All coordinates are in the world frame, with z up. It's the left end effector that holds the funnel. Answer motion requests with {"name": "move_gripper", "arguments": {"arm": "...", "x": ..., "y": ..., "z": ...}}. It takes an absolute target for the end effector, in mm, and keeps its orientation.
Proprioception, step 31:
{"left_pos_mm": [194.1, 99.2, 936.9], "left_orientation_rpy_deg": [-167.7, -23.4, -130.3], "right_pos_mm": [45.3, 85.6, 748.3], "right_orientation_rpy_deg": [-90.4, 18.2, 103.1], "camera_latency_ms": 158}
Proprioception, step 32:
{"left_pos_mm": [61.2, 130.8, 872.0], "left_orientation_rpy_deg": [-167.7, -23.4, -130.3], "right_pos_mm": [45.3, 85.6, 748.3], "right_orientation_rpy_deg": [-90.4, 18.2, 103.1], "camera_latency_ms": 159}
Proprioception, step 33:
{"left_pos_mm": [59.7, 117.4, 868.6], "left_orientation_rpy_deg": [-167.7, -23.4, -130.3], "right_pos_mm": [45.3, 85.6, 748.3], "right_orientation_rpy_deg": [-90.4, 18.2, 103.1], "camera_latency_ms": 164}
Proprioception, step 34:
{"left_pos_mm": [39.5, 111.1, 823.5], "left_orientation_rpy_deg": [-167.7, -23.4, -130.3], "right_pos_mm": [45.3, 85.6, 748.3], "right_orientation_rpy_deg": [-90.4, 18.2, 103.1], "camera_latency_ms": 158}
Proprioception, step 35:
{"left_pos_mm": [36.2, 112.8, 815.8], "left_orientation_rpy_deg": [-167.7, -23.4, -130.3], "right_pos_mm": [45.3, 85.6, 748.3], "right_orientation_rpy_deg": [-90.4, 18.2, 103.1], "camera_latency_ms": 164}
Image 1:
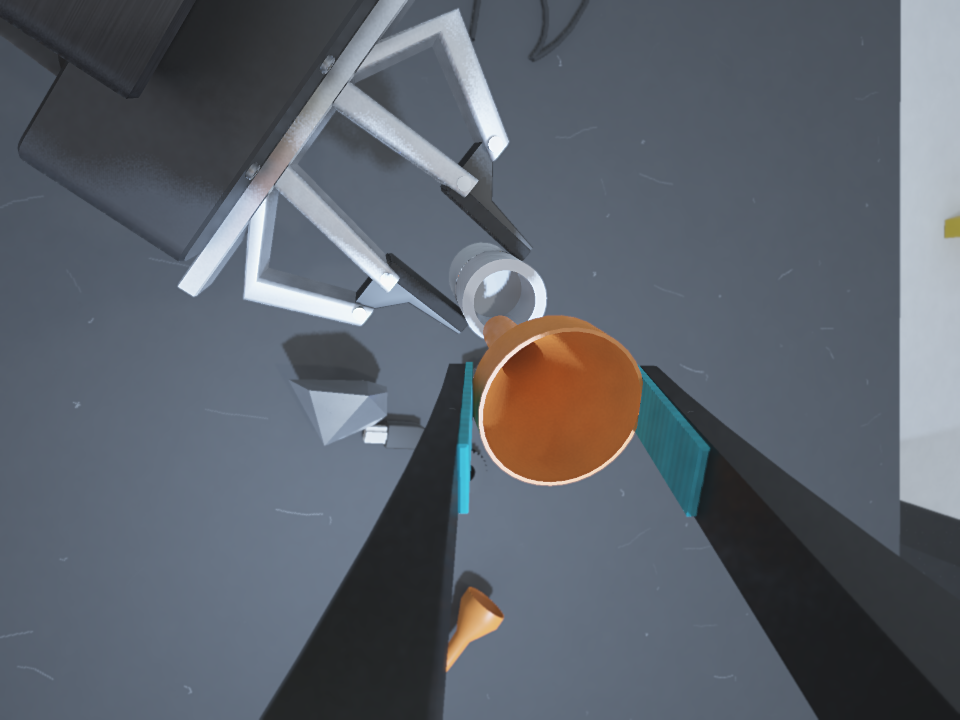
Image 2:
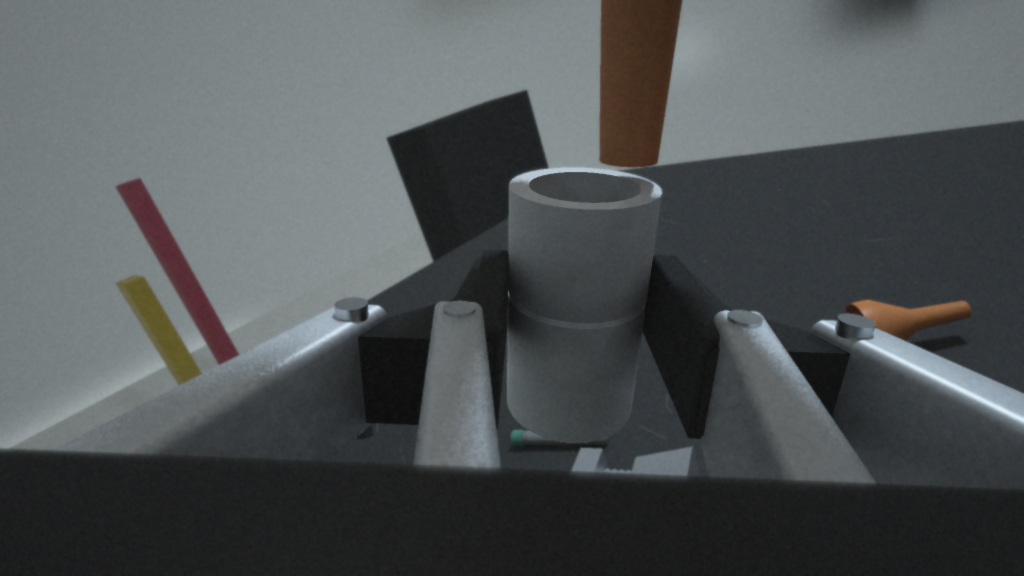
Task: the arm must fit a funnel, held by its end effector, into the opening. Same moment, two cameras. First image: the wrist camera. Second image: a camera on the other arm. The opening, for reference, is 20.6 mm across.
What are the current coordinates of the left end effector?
[36.2, 112.8, 815.8]
